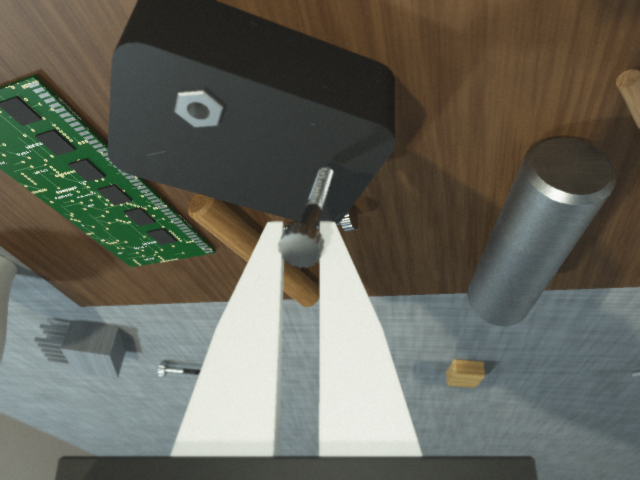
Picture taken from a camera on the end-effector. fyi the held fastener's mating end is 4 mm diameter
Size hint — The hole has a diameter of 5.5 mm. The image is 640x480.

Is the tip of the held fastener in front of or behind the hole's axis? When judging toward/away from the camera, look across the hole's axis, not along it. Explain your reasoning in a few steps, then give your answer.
Tip at (326, 172), hole at (198, 111)
Gap along the axis ≈ 2.4 mm
Pushed straight in, it lands at (326, 165)
Its miss has a component of 27.6 px away from the viewer
Scale that way ≈ 2.8 px/mm
Offset = 27.6 / 2.8 = 9.9 mm
Answer: Behind
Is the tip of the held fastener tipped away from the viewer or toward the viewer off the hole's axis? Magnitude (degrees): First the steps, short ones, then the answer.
If it were straight, the held fastener would be seen about 49° from end-on
It's seen about 33° from end-on
Its tail end leans 49 - 33 = 16° toward the viewer, so its tip points away from the viewer
Answer: Away, 16 deg
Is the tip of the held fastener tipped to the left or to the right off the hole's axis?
Right
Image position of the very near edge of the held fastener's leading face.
(328, 166)
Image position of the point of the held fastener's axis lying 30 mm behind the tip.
(301, 246)
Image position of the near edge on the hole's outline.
(198, 102)
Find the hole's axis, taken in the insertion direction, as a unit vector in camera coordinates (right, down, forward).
[0.07, -0.83, 0.55]
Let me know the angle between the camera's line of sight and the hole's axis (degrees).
46 deg
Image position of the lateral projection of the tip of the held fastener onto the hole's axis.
(196, 118)
